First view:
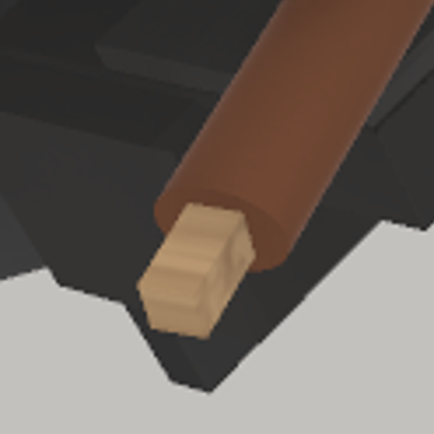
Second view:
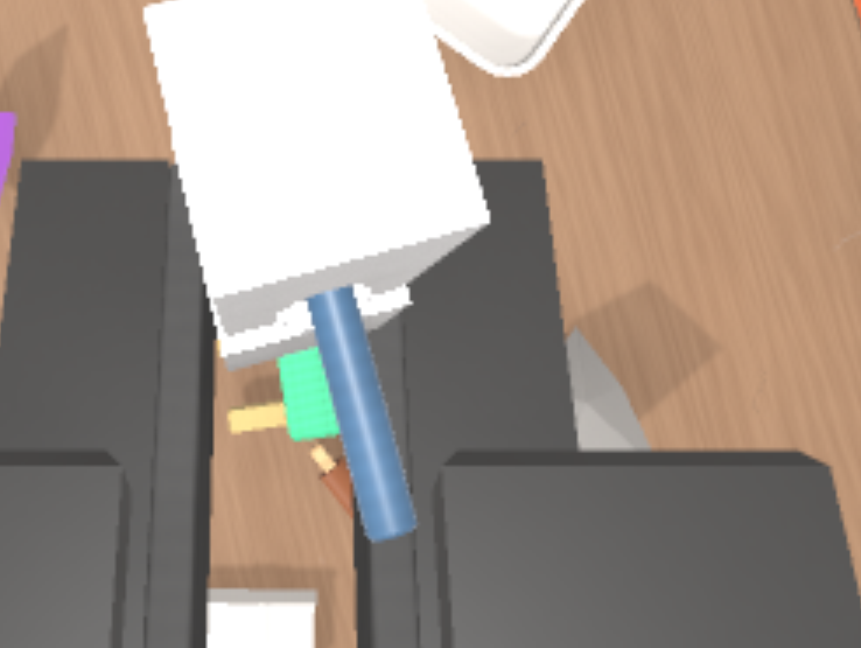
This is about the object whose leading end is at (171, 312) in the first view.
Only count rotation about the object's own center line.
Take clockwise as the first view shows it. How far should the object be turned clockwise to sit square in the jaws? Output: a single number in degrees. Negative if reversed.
-15
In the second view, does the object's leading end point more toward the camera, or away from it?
away
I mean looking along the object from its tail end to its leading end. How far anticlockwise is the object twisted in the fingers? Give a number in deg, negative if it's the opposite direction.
15
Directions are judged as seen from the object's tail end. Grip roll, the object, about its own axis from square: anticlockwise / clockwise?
anticlockwise
